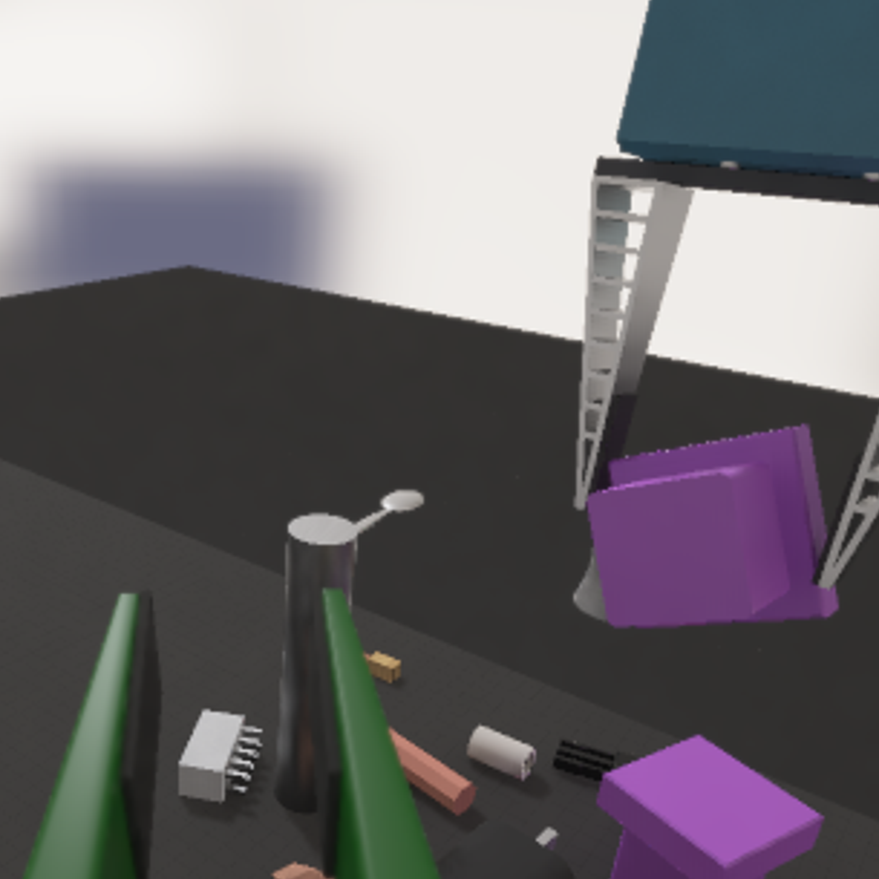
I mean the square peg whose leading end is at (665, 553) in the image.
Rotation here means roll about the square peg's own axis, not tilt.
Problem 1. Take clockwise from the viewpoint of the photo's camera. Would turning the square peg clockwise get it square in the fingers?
Yes
